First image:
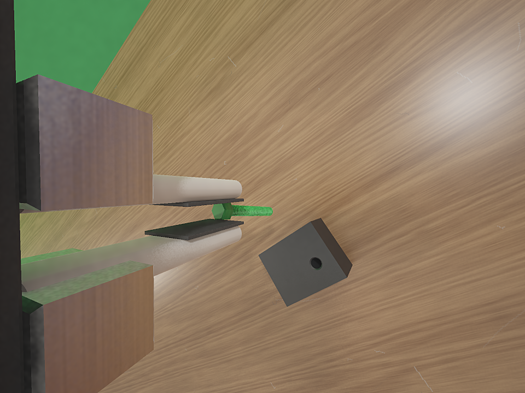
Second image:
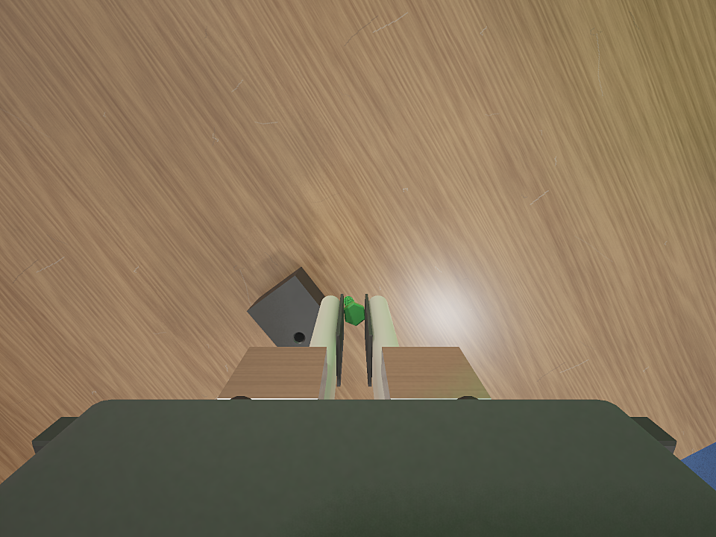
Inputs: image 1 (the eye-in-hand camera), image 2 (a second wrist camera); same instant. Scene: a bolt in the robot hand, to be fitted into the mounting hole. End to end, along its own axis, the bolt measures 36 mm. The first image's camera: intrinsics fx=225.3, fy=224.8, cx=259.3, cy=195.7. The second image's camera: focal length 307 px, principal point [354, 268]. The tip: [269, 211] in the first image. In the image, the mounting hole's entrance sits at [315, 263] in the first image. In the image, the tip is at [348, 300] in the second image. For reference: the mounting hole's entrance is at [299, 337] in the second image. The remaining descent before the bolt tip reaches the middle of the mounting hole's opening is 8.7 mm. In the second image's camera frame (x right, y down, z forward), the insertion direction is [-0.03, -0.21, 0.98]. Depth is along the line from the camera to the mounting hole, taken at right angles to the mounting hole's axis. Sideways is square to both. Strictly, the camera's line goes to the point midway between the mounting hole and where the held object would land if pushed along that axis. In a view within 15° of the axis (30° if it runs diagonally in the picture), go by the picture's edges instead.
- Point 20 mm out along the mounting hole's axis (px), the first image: [304, 275]
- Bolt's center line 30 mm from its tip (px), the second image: [353, 311]
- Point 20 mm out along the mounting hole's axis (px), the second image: [292, 356]
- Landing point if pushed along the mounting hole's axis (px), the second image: [348, 295]
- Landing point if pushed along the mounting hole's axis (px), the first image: [276, 210]
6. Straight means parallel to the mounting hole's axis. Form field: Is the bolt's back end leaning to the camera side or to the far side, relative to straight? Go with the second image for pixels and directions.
The back end leans 10° to the camera side.
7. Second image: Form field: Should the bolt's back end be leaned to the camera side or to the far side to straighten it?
The back end should be leaned 10° to the far side.
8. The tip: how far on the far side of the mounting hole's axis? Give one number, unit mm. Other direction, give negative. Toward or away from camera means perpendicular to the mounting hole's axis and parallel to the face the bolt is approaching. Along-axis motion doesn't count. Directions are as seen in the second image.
-28.3
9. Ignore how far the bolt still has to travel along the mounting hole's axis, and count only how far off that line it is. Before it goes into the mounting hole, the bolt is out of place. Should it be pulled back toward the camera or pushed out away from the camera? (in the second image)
Pushed out
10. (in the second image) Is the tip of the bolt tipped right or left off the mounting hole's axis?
Left
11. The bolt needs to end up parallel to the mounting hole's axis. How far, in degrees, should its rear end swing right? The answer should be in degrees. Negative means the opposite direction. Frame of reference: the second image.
-2
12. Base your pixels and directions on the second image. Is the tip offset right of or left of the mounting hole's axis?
Right
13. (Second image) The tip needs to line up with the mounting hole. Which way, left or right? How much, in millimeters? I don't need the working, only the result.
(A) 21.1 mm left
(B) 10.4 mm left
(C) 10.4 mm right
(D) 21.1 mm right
A
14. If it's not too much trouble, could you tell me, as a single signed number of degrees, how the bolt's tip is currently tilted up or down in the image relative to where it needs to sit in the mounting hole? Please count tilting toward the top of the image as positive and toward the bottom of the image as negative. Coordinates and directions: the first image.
-8°
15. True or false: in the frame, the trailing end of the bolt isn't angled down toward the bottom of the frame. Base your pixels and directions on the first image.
True
